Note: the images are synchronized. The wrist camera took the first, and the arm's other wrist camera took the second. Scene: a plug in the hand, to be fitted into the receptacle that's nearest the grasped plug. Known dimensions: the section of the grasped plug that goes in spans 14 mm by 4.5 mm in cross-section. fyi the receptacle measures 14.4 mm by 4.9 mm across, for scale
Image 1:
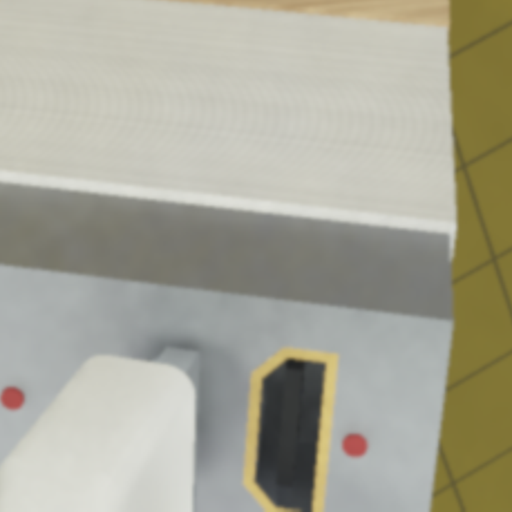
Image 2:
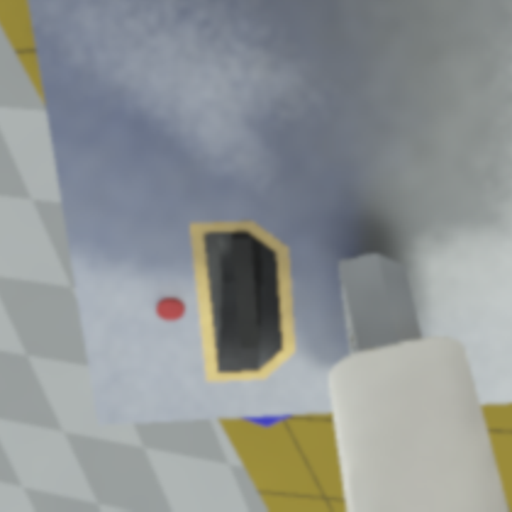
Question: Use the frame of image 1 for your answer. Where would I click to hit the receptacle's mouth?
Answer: (288, 434)
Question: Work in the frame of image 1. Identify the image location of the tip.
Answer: (171, 427)
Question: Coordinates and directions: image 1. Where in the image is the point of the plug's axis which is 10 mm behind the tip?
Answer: (132, 488)
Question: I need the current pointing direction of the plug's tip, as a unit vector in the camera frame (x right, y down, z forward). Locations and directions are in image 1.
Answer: [0.32, -0.18, 0.93]
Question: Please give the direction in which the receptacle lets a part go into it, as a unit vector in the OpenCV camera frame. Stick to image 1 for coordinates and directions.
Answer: [0.18, -0.34, 0.92]
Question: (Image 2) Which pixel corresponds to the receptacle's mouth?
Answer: (245, 303)
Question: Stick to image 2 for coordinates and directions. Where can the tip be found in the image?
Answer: (376, 310)
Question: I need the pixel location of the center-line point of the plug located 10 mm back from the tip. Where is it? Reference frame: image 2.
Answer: (404, 433)
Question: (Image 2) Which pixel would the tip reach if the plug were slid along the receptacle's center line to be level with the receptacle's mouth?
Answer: (375, 297)
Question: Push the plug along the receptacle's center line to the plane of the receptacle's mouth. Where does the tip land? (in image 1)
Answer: (173, 418)
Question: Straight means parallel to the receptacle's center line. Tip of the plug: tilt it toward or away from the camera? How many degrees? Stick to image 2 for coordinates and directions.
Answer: Away, 8°
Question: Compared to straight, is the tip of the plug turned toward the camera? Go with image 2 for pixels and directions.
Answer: Yes
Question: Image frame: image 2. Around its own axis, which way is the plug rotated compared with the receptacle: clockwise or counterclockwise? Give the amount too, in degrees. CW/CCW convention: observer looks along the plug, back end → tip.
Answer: counterclockwise, 3°
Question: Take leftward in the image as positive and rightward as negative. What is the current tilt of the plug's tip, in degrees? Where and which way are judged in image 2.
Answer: 9°
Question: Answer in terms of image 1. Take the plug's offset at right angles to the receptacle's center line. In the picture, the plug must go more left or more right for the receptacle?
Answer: More right
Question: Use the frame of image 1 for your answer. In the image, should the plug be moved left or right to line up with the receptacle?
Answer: Right
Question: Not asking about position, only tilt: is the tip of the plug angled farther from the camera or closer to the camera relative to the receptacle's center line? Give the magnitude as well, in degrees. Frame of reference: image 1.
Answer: farther, 8°
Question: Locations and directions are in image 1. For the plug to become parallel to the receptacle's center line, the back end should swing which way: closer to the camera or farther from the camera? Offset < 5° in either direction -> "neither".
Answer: farther
